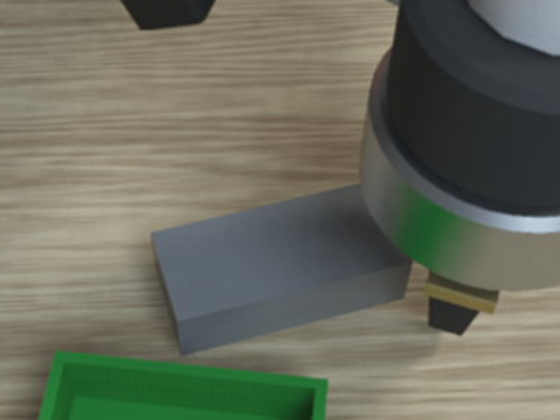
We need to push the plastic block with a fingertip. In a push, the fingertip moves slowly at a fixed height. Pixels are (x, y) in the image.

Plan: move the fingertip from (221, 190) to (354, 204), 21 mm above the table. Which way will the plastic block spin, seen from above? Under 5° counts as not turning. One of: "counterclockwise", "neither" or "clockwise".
clockwise
